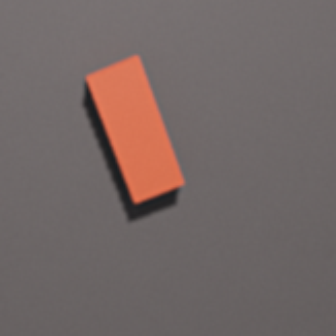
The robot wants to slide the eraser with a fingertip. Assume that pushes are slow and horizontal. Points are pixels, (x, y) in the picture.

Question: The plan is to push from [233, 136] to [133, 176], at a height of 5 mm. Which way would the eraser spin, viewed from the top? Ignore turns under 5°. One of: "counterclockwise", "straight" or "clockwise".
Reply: clockwise
